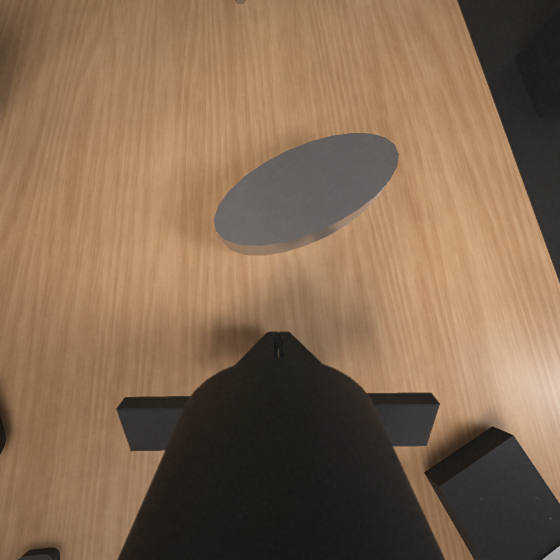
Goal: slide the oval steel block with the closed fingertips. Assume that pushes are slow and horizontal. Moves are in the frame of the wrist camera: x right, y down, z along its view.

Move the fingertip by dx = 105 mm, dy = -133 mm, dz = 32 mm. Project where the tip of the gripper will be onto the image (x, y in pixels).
(422, 148)

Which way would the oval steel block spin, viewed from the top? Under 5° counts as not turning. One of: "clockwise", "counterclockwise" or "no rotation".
no rotation

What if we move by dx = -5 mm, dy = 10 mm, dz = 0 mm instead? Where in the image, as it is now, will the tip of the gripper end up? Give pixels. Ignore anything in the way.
(269, 356)

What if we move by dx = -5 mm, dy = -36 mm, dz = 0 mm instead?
(270, 278)

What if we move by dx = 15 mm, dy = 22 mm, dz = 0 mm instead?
(303, 377)
